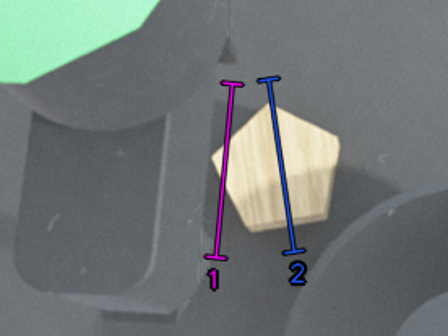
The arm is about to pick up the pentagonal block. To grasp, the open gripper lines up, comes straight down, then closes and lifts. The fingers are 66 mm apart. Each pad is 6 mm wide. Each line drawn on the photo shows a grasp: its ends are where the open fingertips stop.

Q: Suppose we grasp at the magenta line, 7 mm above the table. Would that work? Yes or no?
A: No
